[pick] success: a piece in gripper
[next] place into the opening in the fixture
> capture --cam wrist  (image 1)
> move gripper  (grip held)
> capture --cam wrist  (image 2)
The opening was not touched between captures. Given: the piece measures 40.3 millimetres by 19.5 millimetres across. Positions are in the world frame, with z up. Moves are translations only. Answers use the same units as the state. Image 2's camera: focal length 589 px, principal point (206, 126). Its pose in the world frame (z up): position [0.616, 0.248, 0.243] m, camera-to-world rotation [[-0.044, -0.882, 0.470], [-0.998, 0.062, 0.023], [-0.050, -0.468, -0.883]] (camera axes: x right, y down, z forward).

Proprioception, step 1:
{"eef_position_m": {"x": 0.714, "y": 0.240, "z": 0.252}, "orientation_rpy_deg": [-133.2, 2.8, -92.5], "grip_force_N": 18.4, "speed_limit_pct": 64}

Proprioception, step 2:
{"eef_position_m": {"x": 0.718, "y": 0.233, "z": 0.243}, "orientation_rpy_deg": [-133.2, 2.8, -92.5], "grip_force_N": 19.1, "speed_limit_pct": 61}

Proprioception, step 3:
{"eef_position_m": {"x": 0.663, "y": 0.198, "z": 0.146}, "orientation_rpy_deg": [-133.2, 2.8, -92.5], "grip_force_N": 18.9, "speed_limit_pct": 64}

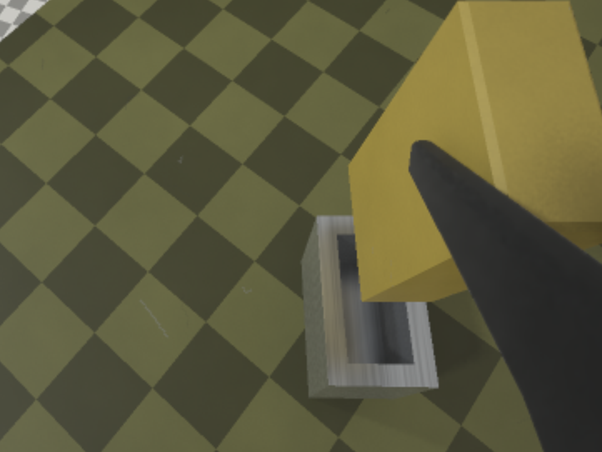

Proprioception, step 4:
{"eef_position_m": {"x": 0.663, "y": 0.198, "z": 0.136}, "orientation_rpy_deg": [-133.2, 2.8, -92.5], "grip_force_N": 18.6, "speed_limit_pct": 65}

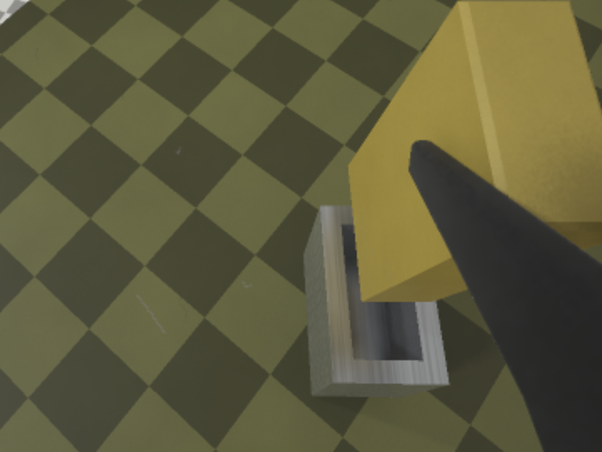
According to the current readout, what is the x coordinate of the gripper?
0.663 m

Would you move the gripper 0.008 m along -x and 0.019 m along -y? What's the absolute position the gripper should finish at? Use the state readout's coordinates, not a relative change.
{"x": 0.655, "y": 0.179, "z": 0.136}

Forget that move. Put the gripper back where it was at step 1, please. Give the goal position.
{"x": 0.714, "y": 0.240, "z": 0.252}

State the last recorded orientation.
[-133.2, 2.8, -92.5]
